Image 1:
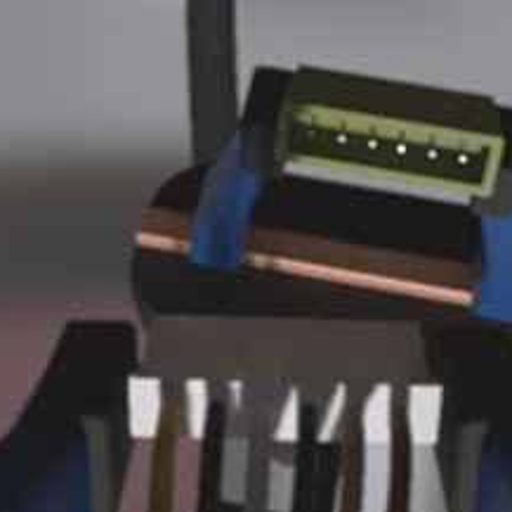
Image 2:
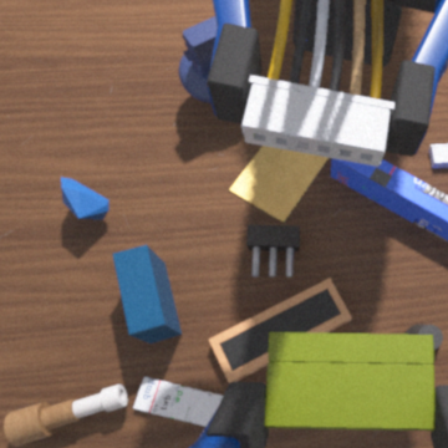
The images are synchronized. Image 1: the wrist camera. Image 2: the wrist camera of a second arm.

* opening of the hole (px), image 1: (386, 149)
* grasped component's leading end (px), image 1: (285, 342)
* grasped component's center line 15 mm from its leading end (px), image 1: (284, 407)
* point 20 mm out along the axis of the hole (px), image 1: (382, 195)
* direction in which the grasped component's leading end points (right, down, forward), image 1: [0.00, -0.34, 0.94]
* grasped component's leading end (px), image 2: (313, 147)
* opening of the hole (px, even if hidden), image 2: (351, 336)
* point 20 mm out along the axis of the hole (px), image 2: (352, 265)
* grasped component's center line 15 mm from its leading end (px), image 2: (321, 101)
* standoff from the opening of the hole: 51 mm
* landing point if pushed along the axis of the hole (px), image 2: (306, 330)
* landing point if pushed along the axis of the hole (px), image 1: (321, 190)
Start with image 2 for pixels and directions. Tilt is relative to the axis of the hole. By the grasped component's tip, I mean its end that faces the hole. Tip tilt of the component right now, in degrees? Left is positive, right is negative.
+8°
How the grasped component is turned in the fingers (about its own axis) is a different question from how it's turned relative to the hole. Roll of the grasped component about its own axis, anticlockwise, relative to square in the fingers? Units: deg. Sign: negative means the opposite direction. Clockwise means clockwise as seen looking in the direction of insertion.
-1
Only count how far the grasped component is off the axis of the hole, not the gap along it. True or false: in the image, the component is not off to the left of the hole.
False
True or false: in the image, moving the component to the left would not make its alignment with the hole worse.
False
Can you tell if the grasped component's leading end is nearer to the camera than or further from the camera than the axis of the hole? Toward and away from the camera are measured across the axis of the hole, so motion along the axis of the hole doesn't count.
nearer
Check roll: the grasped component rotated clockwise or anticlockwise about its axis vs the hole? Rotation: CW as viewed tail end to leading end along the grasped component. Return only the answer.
anticlockwise
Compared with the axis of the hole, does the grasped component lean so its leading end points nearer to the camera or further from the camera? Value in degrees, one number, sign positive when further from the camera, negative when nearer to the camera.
-3
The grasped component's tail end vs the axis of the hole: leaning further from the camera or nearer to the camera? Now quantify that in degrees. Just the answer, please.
further, 3°
